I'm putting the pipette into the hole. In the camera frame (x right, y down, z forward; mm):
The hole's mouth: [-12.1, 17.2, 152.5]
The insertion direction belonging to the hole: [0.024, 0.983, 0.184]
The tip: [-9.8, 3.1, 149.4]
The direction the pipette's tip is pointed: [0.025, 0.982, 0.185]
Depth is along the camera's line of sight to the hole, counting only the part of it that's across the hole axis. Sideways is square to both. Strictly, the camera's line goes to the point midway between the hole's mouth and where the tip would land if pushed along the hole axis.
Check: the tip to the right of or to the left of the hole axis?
right

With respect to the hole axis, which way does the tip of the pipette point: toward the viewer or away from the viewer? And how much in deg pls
0°

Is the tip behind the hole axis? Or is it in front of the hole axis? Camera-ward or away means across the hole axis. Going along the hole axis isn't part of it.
in front

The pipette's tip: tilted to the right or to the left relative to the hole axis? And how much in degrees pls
0°
